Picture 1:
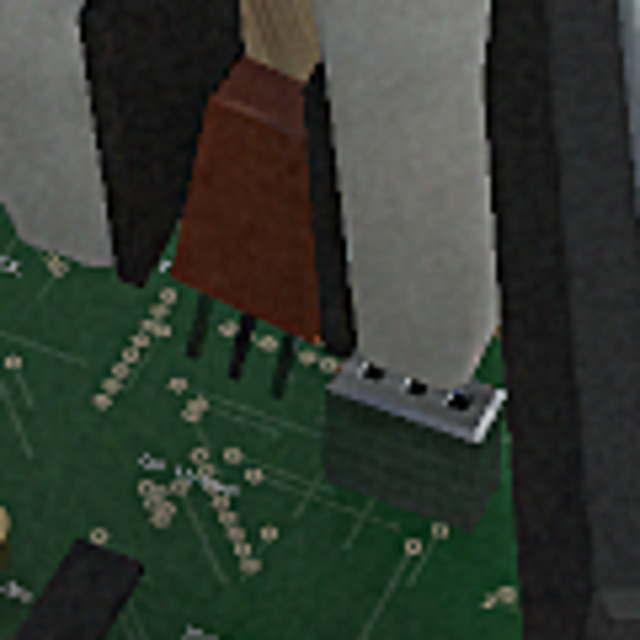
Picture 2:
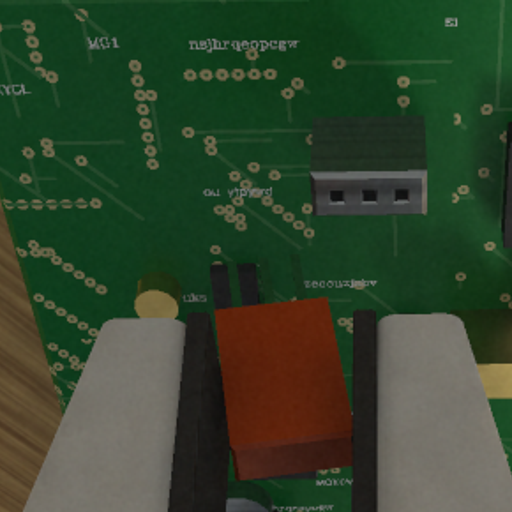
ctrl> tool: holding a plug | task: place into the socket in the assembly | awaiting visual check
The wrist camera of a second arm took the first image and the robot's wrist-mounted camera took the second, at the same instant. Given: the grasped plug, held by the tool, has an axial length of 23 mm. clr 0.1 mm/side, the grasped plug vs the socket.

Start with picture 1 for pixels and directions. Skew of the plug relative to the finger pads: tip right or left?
left
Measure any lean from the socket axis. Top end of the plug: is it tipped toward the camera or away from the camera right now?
toward
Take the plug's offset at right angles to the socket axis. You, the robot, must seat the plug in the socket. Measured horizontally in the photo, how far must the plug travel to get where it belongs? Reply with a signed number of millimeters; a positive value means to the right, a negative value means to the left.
+9.9 mm
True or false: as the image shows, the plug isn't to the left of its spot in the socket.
False
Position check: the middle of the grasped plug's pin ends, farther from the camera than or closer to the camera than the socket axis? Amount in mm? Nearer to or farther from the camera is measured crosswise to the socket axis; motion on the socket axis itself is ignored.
closer, 1.1 mm
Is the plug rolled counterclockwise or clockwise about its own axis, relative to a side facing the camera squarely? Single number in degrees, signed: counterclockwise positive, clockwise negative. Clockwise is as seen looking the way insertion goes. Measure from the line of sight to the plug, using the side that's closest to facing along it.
-14
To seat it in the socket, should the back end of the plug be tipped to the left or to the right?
left
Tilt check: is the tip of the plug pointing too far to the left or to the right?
left
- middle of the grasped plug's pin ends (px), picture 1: (235, 373)
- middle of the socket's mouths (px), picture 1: (416, 385)
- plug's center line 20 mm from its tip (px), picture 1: (293, 139)
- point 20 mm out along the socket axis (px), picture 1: (432, 131)
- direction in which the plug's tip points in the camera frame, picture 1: [-0.13, 0.58, 0.80]
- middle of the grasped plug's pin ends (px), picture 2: (263, 261)
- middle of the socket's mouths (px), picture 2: (369, 196)
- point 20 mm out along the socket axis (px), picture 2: (368, 366)
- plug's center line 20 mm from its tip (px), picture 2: (291, 433)
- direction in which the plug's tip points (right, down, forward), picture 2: [-0.17, -0.74, 0.65]
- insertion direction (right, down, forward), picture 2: [-0.02, -0.76, 0.66]
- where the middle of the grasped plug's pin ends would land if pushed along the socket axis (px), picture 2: (264, 248)
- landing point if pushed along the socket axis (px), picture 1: (235, 394)
